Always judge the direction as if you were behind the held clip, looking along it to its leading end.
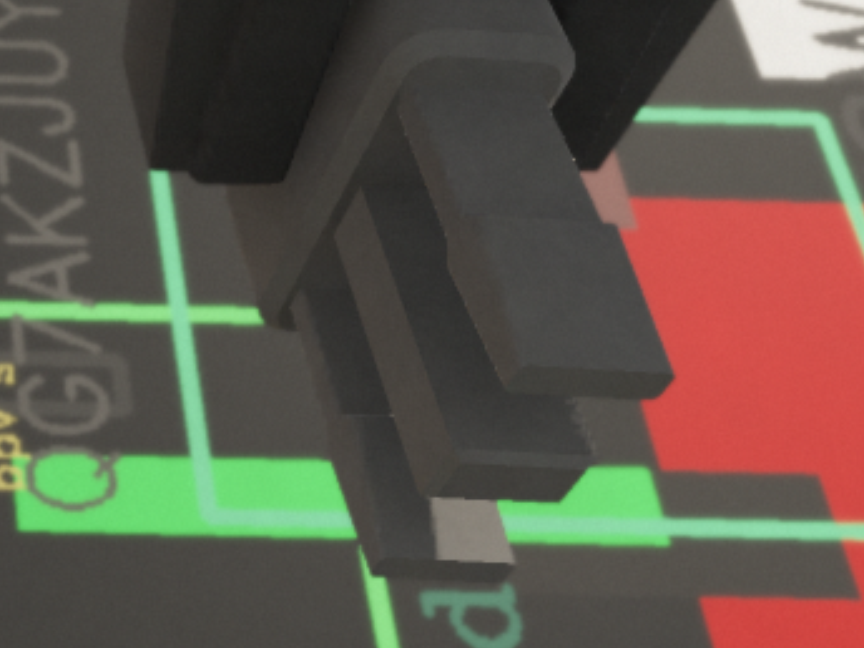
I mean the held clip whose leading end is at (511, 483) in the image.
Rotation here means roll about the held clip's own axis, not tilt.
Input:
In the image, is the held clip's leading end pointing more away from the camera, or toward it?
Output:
Toward
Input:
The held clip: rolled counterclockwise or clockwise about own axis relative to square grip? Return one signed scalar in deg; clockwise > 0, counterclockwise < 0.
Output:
-5
